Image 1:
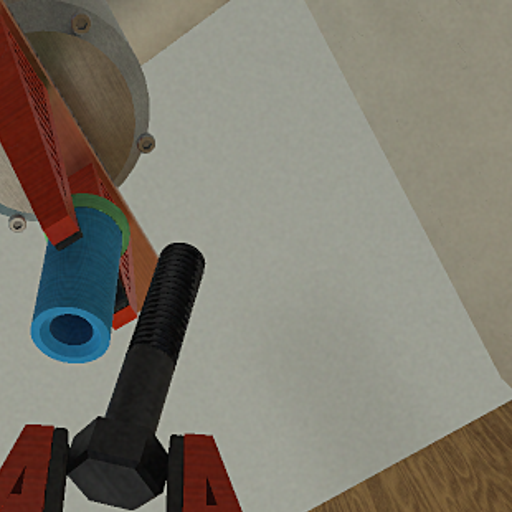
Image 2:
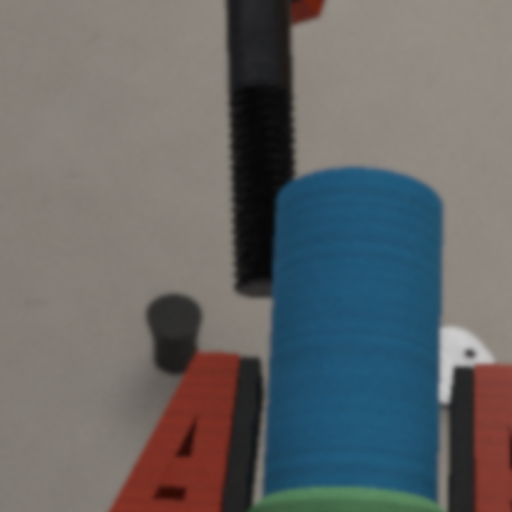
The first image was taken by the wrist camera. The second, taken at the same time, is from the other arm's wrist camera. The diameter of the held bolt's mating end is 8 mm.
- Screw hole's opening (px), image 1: (70, 336)
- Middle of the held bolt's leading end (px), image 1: (182, 260)
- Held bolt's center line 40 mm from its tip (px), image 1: (122, 450)
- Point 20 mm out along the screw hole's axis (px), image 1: (57, 417)
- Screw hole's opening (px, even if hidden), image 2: (360, 207)
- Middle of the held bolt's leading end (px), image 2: (266, 291)
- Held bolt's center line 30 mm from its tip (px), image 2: (259, 41)
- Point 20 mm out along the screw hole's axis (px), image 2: (366, 17)
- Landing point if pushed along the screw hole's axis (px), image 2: (265, 320)
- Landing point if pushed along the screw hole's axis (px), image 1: (183, 245)
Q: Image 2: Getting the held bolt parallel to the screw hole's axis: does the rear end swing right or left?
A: Right
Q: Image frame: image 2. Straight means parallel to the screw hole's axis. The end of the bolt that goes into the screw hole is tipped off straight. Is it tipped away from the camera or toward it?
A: away
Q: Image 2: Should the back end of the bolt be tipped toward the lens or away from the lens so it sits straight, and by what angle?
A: Away from the lens, 9°
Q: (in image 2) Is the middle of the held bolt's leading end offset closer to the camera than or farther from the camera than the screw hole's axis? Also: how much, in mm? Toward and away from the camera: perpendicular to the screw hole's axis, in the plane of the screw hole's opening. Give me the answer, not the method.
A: Farther, 29.8 mm
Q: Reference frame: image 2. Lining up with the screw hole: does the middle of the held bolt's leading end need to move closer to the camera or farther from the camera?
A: Closer
